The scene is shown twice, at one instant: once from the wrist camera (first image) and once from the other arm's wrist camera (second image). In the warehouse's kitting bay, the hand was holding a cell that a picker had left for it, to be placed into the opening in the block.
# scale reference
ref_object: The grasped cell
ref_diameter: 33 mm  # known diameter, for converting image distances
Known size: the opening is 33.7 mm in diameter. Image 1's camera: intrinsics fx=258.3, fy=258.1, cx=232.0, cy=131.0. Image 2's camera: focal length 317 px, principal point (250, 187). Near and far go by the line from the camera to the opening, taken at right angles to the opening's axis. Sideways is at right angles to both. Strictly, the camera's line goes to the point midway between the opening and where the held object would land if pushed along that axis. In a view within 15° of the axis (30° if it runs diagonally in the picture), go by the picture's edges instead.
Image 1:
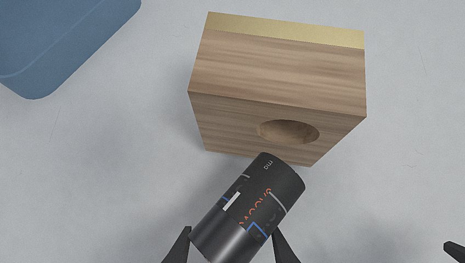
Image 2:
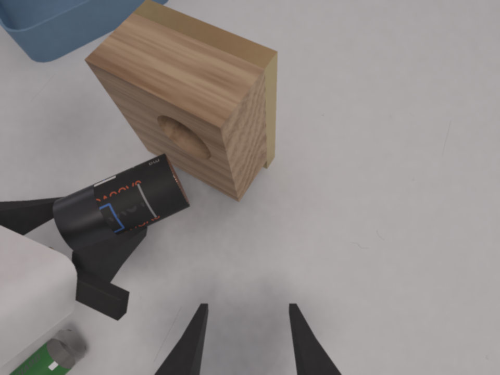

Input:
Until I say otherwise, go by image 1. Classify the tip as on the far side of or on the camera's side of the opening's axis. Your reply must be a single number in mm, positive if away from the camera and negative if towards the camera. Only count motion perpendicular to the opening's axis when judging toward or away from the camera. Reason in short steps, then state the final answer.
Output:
Image 1: tip at (281, 171), opening at (287, 133)
Image 2: tip at (177, 179), opening at (184, 138)
Let g be the gap along the axis, d the offset away from image 1's camera, and s the offset to the right in image 1
s ≈ -1.0 mm
In image 1 it looks 22.5 mm out along the axis: 0.92 g + 0.39 d = 22.5
In image 2 it looks 11.2 mm across the axis (right is positive): 0.64 d + 0.77 s = 11.2
Solving: g = 16.5 mm, d = 18.7 mm
Answer: 18.7
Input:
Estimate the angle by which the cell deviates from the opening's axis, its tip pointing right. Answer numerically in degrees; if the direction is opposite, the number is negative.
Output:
31
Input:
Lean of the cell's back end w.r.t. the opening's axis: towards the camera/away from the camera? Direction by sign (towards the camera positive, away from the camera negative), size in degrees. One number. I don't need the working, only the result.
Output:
6
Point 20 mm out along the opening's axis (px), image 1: (283, 168)
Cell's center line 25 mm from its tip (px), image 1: (254, 204)
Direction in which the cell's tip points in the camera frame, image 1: [0.66, -0.69, 0.30]
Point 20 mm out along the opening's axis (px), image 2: (160, 168)
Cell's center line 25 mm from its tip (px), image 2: (135, 198)
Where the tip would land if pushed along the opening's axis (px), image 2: (194, 157)
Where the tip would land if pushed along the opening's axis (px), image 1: (284, 145)
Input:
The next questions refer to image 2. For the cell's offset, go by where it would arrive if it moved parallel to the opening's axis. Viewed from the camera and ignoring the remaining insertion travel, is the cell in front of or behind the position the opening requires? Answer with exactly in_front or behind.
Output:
behind
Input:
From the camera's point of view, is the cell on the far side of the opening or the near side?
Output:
The far side
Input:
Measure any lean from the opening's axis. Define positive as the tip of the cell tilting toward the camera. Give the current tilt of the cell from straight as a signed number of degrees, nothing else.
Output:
16
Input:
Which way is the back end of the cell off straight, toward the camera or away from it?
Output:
Away from the camera, by 16°.
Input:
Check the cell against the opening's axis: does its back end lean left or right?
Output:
Left
